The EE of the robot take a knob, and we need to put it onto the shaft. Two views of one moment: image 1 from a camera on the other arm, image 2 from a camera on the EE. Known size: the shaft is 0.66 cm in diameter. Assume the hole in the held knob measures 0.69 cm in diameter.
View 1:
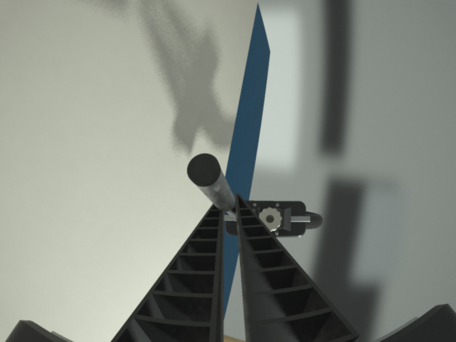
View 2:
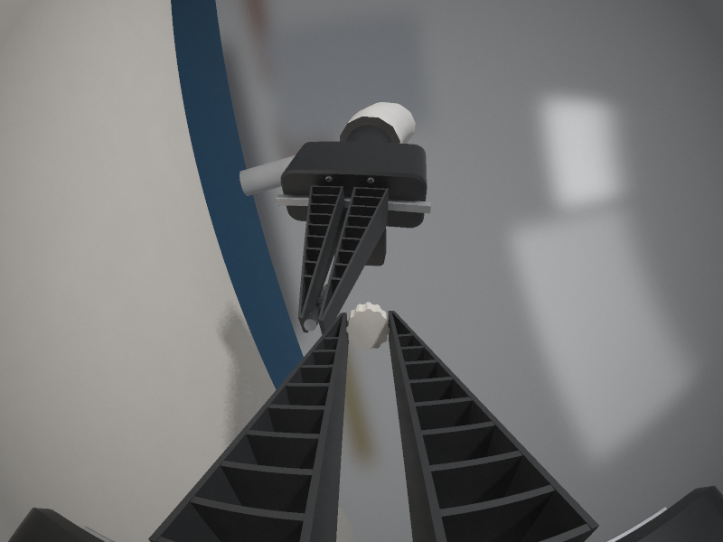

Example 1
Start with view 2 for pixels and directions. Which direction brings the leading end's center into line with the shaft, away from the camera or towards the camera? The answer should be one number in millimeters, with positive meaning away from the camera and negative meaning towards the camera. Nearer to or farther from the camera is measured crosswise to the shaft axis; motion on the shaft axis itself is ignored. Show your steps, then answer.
View 2: leading end at (367, 321), shaft at (310, 325)
View 1: leading end at (270, 218), shaft at (233, 214)
Let g be the gap along the axis, d the offset away from view 2's camera, and s the offset to the right in view 2
s ≈ 27.5 mm
In view 2 it looks -15.9 mm out along the axis: 0.34 g + 0.91 d - 0.23 s = -15.9
In view 1 it looks 20.8 mm out along the axis: 0.22 g - 0.93 d + 0.3 s = 20.8
Solving: g = 4.9 mm, d = -12.3 mm
Final answer: 12.3
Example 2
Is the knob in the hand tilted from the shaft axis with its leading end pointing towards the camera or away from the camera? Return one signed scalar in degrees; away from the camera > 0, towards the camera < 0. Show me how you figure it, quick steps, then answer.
If it were straight, the knob would be seen about 16° from end-on
It's seen about 16° from end-on
Its rear end leans 16 - 16 = 0°
Final answer: 0
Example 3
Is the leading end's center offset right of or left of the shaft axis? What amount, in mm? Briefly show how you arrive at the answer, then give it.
Leading end at (367, 321), shaft at (310, 325)
Gap along the axis ≈ 5.0 mm
Pushed straight on, it lands at (367, 318)
Its miss has a component of 53.7 px right
Scale that way ≈ 1.95 px/mm
Offset = 53.7 / 1.95 = 27.5 mm
Final answer: Right, 27.5 mm
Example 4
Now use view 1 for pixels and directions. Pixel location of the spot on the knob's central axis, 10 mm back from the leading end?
(269, 220)
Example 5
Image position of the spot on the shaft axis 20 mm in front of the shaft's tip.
(236, 218)
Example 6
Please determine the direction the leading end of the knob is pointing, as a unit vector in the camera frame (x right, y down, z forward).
[-0.15, -0.39, -0.91]
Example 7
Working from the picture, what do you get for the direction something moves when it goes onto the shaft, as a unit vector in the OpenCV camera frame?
[-0.15, -0.39, -0.91]
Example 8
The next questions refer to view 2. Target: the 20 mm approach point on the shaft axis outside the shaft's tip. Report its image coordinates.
(302, 337)
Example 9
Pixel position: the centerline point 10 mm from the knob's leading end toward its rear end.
(368, 327)
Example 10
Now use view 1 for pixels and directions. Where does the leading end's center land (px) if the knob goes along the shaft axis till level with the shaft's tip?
(270, 217)
